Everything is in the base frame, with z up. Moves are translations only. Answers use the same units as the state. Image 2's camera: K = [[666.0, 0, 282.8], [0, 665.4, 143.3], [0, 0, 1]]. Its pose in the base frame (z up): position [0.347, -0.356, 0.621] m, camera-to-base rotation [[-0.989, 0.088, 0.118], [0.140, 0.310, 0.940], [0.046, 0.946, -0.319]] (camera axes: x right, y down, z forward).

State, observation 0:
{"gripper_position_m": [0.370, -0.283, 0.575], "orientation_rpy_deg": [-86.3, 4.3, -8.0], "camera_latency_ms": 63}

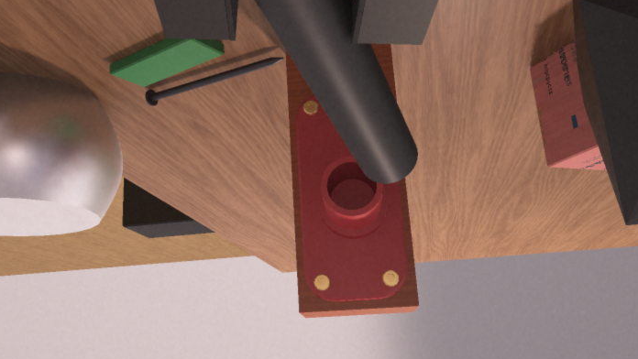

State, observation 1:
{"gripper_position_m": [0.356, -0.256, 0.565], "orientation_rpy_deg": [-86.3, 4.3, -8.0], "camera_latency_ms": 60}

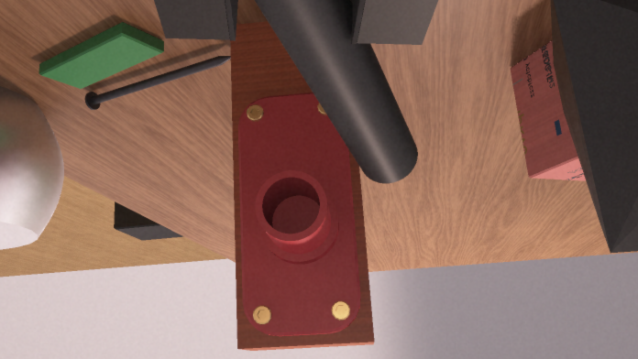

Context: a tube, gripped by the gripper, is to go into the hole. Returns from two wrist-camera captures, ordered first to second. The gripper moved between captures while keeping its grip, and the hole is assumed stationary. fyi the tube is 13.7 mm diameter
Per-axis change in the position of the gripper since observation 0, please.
[-0.014, 0.027, -0.010]
